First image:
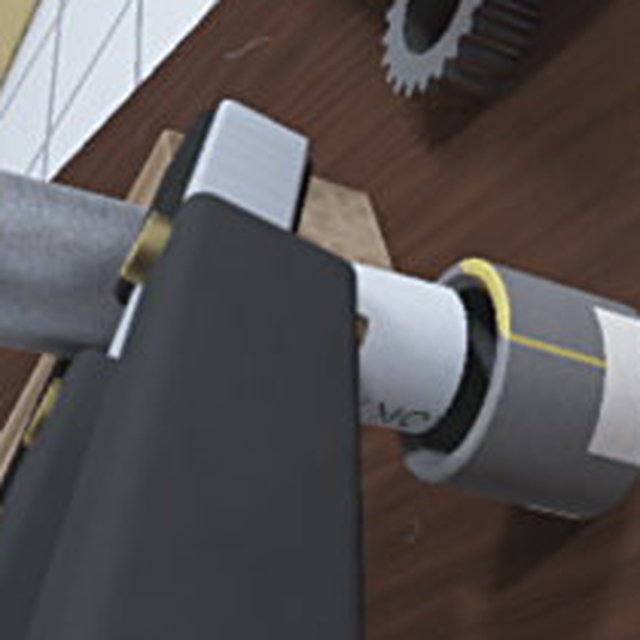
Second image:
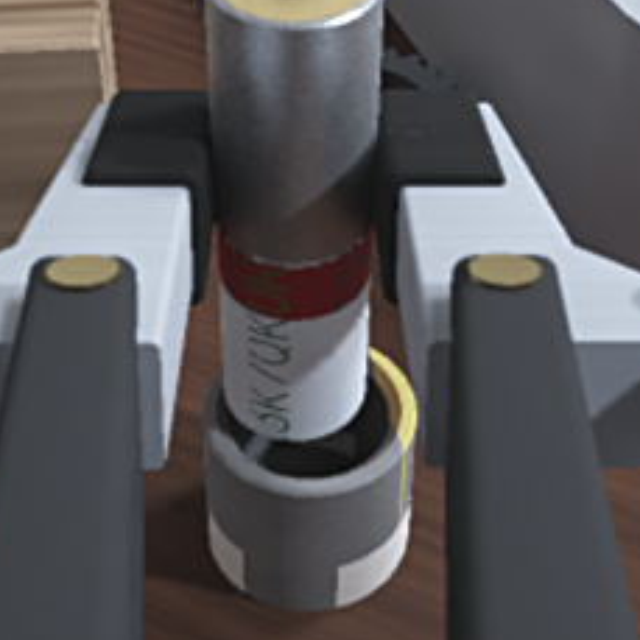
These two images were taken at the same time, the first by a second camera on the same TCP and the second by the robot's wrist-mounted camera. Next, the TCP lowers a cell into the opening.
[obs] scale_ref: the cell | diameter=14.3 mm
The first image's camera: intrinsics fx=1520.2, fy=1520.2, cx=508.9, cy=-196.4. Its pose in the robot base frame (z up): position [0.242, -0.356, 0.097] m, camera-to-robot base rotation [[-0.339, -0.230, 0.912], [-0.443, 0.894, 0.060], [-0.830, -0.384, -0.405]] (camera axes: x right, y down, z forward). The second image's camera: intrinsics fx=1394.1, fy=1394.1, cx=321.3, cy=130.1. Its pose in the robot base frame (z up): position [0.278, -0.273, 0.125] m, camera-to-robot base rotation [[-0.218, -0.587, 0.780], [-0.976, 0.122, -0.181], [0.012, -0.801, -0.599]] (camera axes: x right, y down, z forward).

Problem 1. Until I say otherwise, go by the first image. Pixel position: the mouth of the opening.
(446, 366)
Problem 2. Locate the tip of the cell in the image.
(430, 359)
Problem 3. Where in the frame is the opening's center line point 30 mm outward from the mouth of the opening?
(173, 290)
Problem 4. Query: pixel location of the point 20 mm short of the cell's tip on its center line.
(256, 317)
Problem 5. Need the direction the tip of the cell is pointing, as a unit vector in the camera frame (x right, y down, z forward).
[0.82, 0.36, 0.45]
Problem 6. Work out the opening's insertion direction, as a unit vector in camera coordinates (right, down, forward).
[0.83, 0.38, 0.40]
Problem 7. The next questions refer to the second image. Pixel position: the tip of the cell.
(294, 386)
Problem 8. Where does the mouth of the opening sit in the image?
(309, 406)
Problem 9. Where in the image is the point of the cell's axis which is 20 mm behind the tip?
(294, 245)
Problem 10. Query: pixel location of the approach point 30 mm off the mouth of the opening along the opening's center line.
(311, 174)
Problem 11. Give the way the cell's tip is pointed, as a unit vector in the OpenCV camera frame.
[-0.01, 0.77, 0.64]
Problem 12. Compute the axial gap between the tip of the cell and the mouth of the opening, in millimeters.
0
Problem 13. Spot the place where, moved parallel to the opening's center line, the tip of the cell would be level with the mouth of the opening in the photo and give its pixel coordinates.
(294, 389)
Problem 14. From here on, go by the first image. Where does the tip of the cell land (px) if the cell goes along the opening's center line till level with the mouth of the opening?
(434, 360)
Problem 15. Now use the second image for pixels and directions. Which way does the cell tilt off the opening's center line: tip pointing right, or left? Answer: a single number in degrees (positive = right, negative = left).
0.0
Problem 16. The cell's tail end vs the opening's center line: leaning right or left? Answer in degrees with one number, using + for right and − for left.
0.0
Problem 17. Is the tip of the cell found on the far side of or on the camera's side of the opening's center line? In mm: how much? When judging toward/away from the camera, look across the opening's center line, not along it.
2 mm to the far side
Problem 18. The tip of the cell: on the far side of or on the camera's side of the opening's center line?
Far side
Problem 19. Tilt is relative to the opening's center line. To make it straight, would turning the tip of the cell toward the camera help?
Yes
